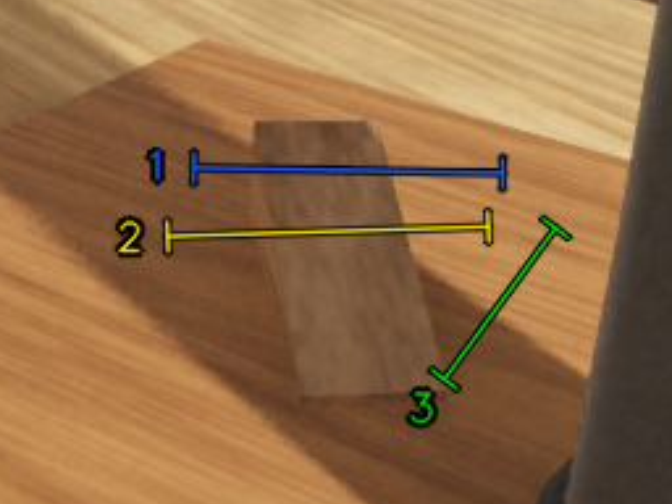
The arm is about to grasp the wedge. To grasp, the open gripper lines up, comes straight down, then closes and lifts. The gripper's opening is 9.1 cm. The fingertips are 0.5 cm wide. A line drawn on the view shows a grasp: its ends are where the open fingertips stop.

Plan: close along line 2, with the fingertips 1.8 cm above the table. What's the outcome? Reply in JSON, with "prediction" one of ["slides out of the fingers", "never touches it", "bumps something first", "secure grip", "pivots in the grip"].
{"prediction": "secure grip"}
